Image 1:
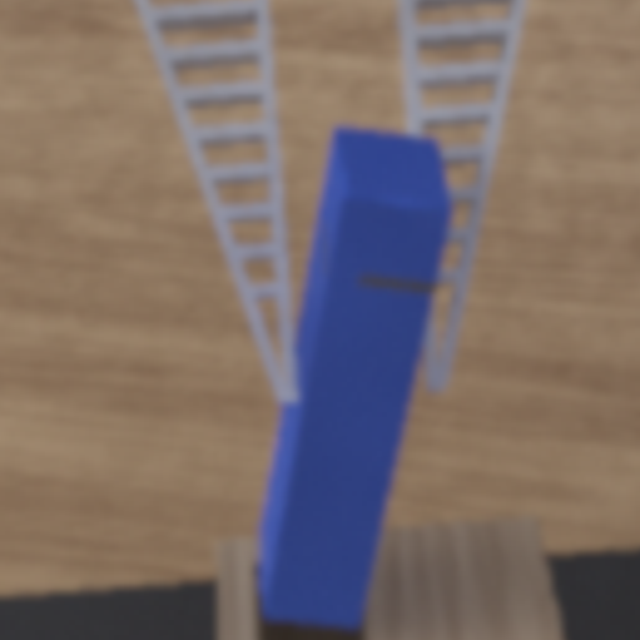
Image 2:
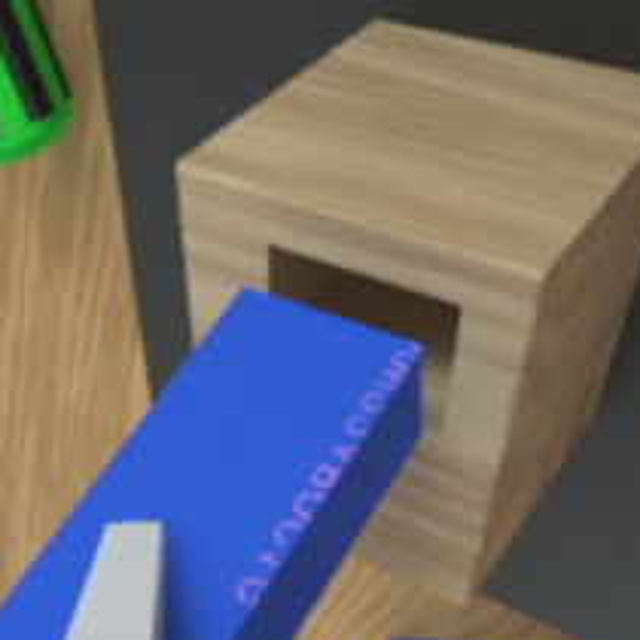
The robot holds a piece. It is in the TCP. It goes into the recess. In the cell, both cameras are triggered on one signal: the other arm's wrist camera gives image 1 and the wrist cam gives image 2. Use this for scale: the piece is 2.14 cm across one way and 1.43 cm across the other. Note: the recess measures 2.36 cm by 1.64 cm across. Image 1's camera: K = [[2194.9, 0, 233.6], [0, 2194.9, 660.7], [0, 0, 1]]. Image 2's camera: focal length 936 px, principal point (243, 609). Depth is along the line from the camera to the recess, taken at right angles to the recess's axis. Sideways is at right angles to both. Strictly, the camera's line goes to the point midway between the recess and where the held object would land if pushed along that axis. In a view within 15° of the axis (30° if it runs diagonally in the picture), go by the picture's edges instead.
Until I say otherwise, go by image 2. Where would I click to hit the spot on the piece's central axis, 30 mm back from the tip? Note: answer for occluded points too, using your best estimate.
(189, 571)

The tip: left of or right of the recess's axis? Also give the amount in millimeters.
0 mm

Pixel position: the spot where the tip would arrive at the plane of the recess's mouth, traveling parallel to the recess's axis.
(356, 338)

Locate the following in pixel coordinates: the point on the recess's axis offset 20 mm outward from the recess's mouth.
(259, 440)

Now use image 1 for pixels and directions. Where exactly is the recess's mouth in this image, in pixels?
(310, 605)

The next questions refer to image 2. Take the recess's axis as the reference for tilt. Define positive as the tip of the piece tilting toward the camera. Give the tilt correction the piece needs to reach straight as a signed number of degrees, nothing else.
-10

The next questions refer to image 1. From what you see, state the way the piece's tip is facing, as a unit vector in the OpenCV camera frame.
[-0.14, 0.78, 0.60]

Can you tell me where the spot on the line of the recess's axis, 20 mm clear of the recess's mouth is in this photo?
(301, 495)

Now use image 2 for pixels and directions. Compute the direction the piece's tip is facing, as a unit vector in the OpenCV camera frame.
[0.52, -0.79, 0.31]

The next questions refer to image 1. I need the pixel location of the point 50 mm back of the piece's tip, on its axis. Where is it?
(368, 283)

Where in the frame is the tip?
(307, 581)

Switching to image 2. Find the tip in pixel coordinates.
(336, 359)

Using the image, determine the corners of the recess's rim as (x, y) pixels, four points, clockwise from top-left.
(267, 242), (462, 306), (442, 431), (270, 365)

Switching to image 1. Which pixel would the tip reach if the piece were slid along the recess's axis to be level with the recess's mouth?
(309, 605)

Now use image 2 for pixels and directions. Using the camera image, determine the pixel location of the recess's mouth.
(356, 338)

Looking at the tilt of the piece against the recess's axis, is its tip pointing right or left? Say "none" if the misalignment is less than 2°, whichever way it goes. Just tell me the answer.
left

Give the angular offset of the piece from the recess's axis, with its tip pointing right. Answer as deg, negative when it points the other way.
-8

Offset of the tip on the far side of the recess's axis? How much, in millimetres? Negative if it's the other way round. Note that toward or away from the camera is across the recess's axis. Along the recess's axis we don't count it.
0
